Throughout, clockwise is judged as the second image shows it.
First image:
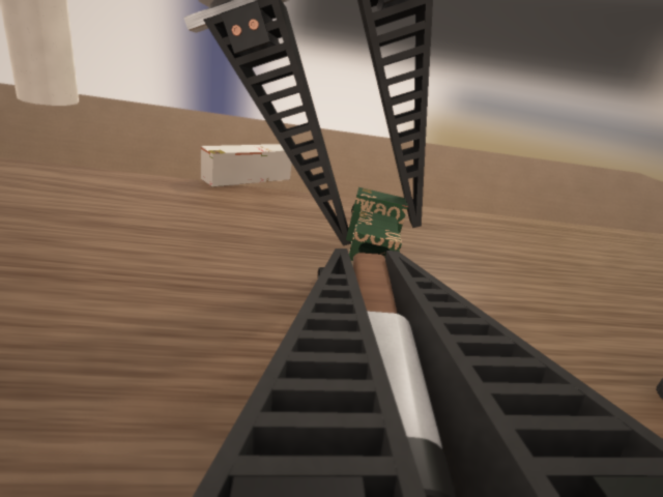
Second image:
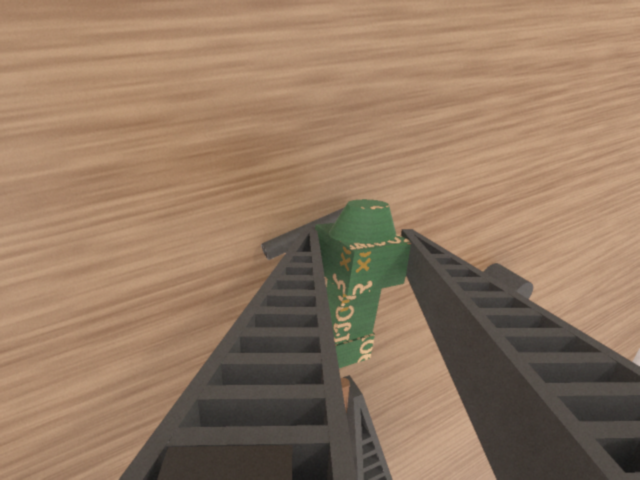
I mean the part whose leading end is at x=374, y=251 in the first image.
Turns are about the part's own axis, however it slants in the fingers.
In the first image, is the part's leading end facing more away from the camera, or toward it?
Toward

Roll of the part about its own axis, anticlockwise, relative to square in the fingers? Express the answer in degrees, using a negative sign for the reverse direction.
28
